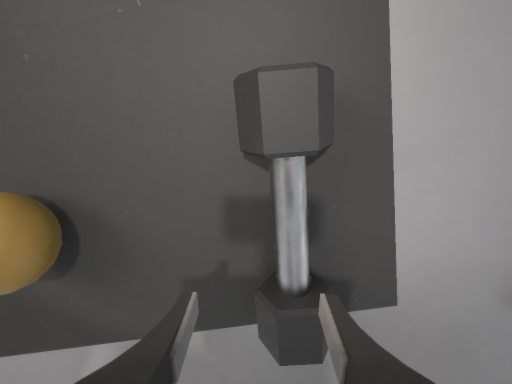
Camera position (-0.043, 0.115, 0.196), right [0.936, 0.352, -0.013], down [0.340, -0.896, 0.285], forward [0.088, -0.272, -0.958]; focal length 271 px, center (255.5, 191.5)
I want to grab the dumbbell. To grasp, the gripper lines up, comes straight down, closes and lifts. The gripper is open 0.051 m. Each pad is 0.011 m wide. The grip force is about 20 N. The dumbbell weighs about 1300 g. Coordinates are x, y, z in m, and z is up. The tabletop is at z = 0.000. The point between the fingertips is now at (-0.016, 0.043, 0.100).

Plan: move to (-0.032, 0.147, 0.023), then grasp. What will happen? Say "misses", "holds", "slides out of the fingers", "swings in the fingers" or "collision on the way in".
collision on the way in
